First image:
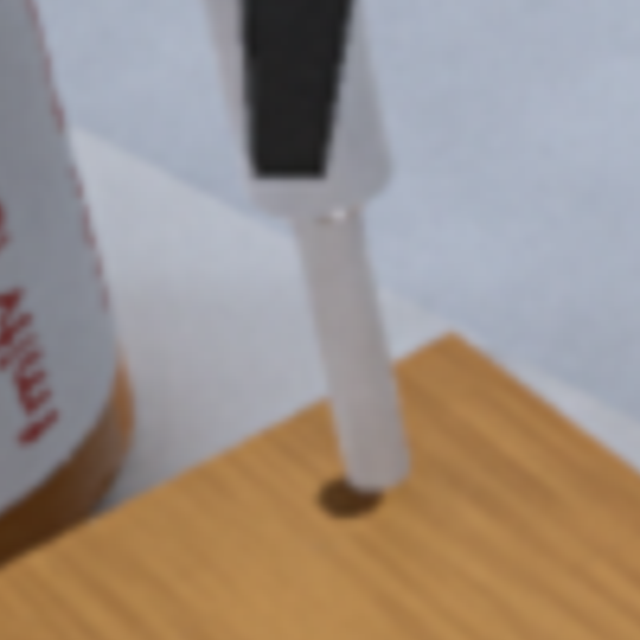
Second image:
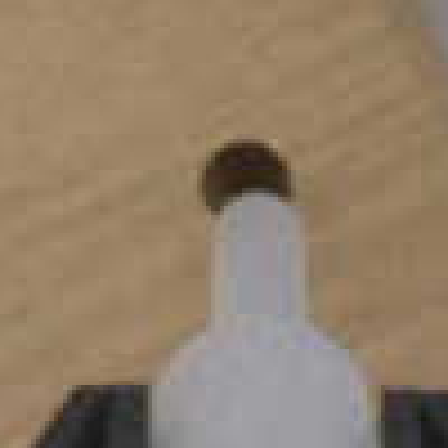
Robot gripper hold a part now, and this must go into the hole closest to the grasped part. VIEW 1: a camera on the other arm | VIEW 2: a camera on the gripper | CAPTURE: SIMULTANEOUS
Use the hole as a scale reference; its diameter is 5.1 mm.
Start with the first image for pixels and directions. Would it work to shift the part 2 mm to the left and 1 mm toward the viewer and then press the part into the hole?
Yes. It's already straight, so go ahead.
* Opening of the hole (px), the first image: [351, 495]
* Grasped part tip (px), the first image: [379, 472]
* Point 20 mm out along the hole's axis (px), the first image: [306, 270]
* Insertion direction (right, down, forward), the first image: [0.05, 0.66, 0.75]
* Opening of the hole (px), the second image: [246, 185]
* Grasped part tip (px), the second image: [257, 233]
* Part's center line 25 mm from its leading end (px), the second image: [261, 413]
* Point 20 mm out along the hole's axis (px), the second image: [241, 324]
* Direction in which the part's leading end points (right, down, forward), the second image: [0.03, -0.39, 0.92]
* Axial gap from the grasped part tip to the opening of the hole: 1 mm
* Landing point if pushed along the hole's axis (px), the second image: [257, 225]
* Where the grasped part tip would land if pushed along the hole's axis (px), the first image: [381, 484]
